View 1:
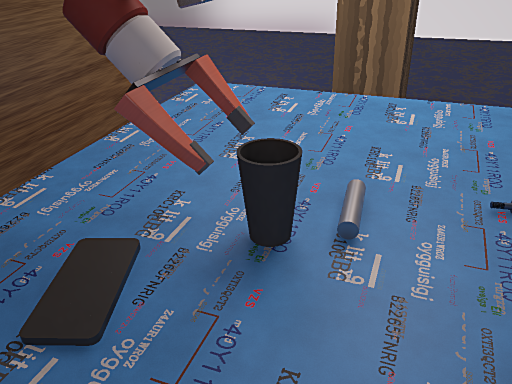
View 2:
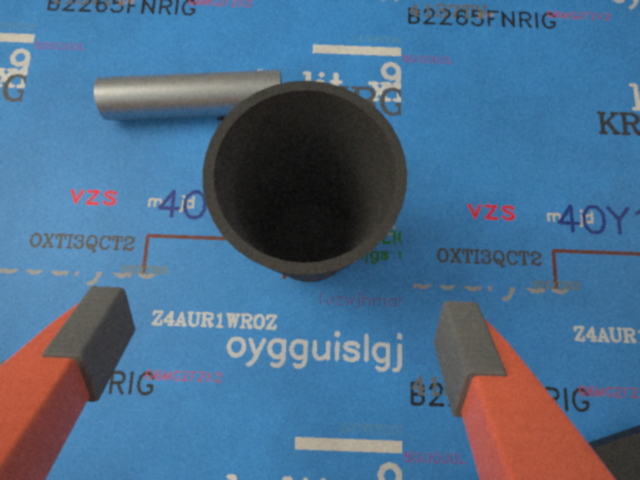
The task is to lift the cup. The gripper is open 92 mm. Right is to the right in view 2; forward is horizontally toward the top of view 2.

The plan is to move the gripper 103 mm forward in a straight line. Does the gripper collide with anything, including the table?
No.
